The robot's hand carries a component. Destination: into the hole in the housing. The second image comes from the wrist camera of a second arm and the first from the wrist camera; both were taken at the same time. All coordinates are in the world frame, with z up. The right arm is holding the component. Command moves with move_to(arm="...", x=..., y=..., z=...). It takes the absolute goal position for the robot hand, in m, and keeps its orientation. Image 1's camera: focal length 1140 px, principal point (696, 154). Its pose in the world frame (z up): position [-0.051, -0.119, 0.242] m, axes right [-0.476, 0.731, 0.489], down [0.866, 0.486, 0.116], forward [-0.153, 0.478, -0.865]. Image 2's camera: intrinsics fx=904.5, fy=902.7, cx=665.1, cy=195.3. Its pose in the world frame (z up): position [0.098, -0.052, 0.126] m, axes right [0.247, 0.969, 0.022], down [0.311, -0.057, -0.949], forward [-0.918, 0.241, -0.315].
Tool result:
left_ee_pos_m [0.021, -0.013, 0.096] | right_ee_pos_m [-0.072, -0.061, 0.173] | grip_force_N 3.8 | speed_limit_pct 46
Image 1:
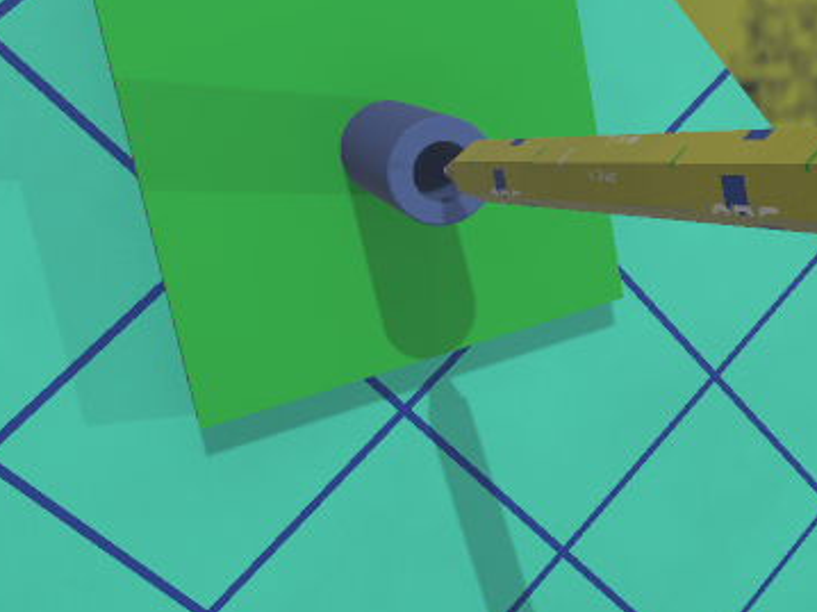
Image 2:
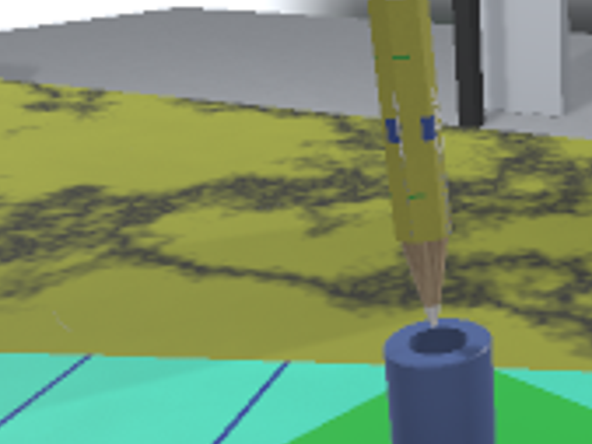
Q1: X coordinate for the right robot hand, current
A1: -0.072 m
